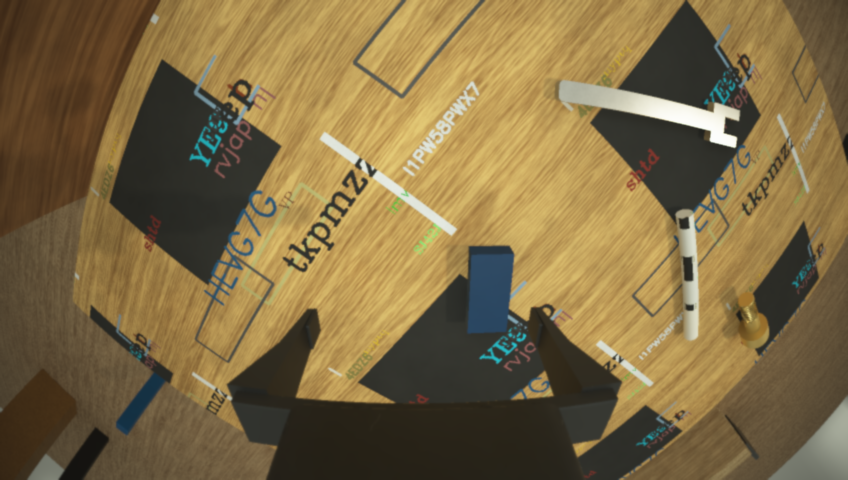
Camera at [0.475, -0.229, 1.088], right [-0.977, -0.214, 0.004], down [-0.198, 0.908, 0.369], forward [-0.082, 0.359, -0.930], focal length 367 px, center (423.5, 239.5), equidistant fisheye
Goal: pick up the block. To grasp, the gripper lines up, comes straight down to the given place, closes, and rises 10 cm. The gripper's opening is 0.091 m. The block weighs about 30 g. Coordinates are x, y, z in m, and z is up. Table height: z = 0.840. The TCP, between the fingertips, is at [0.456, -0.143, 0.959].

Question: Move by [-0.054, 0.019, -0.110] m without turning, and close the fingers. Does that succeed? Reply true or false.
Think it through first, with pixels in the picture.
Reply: Open fingertips: [428, 269] and [548, 267]
Their height above the table: 0.009 m
Way in: clear.
The fingers overlap it by 0.007 m from their tips.
Width at the pads: 0.030 m
Once gripped, the pads press on it head-on.
Weight: about 30 g
Center of mass: [488, 290], 0.019 m horizontally from the middle of where it's gripped
The pads can hold that.
Answer: true
